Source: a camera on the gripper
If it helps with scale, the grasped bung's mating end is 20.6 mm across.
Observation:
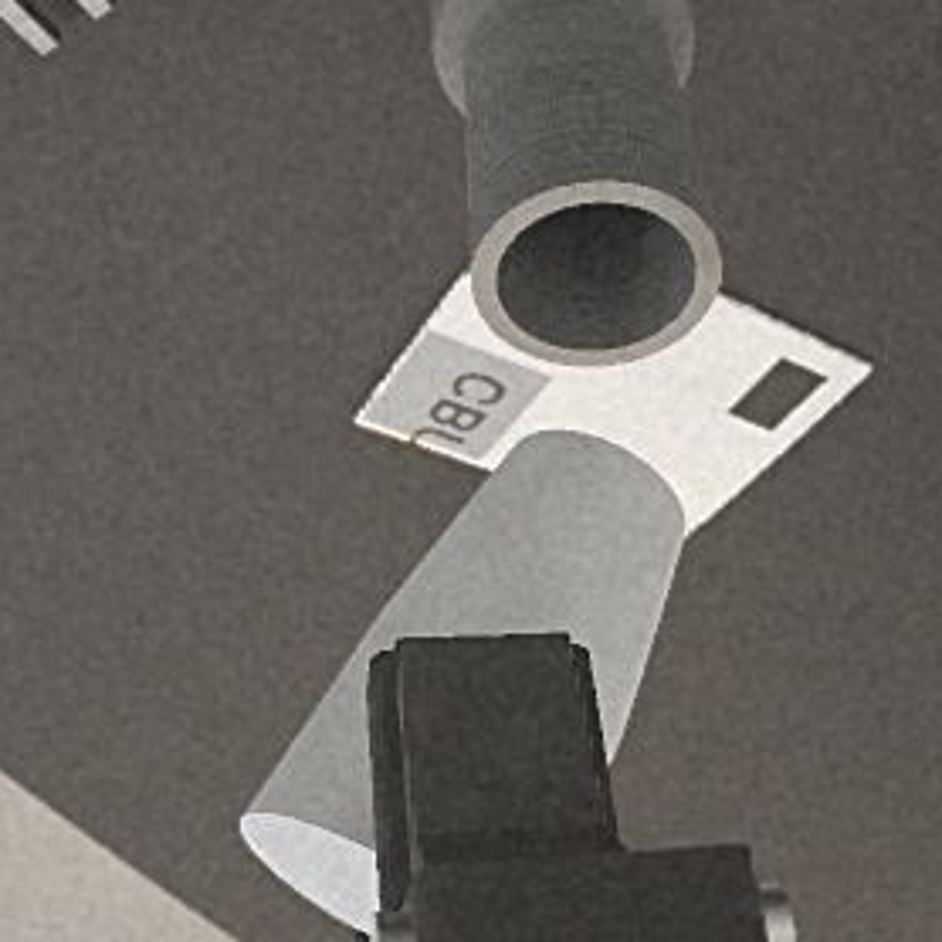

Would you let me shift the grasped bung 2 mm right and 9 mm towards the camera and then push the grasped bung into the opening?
Not yet. That move goes the wrong way. Tilt the grasped bung's back end 26 deg right, pivoting on its leading end. Shift the grasped bung 2 mm right and 9 mm away from the camera. Then push it straight in.
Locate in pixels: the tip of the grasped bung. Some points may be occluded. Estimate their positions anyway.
[594, 498]
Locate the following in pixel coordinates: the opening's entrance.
[596, 280]
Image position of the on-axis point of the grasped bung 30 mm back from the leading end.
[428, 806]
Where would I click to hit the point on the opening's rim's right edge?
[697, 270]
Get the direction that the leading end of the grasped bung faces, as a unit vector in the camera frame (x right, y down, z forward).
[0.51, -0.72, 0.48]
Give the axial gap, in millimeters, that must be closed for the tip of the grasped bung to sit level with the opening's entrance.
35 mm
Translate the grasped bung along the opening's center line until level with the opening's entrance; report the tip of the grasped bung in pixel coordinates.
[568, 220]
